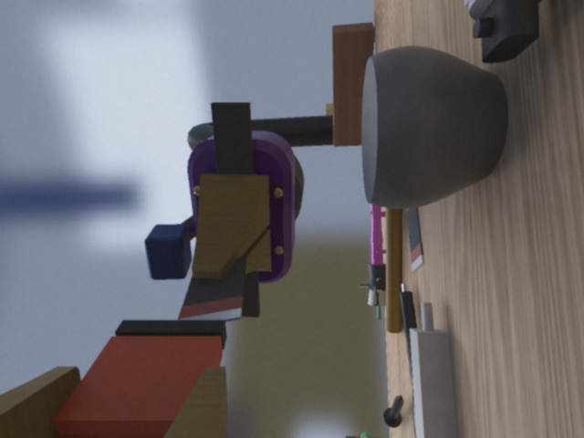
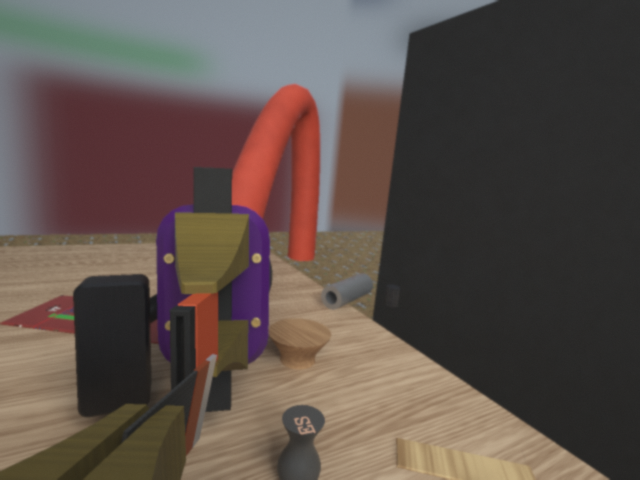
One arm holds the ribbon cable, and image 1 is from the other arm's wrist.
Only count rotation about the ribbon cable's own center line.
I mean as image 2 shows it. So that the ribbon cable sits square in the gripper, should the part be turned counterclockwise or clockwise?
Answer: counterclockwise
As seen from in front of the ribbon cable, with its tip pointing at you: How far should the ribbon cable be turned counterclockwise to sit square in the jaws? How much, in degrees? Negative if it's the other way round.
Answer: -10.9
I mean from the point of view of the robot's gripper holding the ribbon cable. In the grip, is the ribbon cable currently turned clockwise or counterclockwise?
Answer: clockwise
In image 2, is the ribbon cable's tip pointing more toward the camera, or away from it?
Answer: away
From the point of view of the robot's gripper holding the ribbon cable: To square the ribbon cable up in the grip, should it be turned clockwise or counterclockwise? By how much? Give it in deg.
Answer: counterclockwise, 10.9°
